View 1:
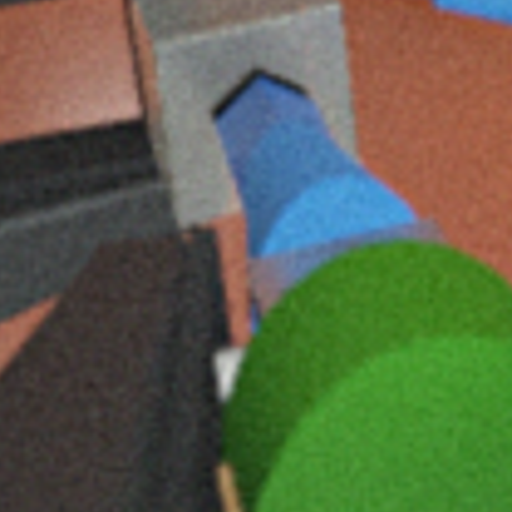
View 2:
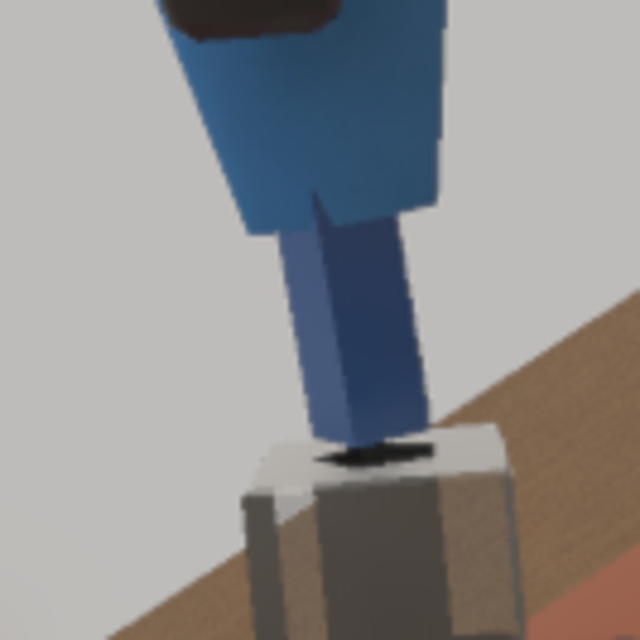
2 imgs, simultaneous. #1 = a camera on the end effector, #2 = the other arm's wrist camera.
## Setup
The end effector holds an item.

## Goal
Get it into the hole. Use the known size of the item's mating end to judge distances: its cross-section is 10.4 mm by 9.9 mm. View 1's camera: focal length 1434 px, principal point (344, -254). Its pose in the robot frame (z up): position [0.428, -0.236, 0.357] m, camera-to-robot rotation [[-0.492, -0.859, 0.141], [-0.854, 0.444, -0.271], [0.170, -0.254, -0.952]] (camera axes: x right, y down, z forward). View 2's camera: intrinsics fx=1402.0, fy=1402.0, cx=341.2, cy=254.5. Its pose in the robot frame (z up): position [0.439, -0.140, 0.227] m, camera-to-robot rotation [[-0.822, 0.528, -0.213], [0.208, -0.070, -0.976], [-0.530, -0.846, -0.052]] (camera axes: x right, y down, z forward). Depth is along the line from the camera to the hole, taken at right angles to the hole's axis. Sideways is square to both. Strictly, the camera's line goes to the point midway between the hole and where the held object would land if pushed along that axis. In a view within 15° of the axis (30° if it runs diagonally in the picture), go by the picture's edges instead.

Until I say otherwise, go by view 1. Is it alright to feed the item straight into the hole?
Not yet. Swing the item's back end 5° to the far side, pivoting on its leading end. Then push it straight in.
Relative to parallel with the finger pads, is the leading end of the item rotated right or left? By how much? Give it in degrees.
left, 11°
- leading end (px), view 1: (265, 126)
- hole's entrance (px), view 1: (261, 116)
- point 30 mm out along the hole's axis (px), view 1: (342, 273)
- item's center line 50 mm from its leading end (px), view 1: (386, 412)
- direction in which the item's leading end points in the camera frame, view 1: [-0.22, -0.13, 0.97]
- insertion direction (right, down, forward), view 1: [-0.28, -0.19, 0.94]
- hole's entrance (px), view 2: (379, 454)
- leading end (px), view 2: (378, 429)
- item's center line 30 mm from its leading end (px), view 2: (315, 62)
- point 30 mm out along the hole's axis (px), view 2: (344, 84)
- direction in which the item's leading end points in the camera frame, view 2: [0.17, 0.98, 0.10]
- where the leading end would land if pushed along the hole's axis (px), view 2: (380, 454)
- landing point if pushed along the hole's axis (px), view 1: (261, 117)
